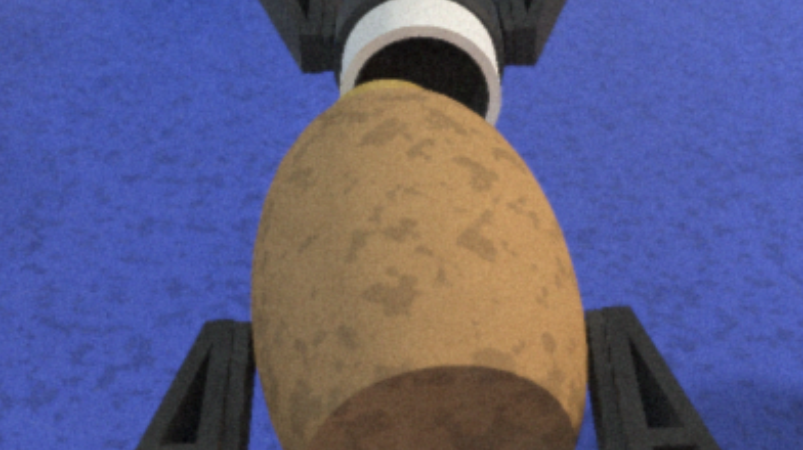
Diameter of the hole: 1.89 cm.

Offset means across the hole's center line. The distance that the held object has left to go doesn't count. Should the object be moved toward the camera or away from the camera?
toward the camera
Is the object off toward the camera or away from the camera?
away from the camera
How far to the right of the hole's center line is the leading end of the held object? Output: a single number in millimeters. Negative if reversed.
-5.2
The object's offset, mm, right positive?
-5.2 mm
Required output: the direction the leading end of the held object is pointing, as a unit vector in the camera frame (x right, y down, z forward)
[-0.12, -0.61, 0.79]
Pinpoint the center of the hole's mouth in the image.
(420, 99)
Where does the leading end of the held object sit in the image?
(385, 132)
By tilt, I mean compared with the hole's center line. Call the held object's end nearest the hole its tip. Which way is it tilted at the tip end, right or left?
left
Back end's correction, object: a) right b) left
b
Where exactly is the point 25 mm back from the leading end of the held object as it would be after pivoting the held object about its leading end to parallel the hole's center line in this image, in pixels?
(384, 227)
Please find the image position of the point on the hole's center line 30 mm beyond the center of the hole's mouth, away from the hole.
(425, 207)
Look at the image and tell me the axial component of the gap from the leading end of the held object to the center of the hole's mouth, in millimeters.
6.0
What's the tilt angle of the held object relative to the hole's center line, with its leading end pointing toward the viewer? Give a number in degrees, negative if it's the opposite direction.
7
